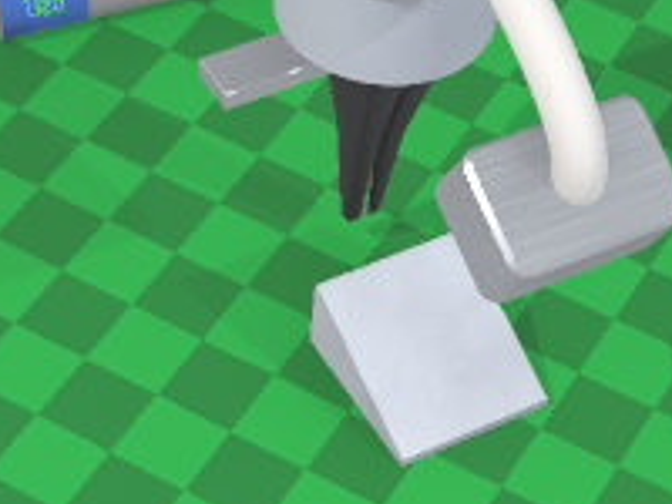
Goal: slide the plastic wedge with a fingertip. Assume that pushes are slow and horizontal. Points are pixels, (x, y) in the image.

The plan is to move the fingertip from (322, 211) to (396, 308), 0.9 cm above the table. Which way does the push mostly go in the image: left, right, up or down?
down

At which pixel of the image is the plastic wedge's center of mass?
(417, 337)

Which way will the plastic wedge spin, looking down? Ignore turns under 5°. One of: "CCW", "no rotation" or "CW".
no rotation
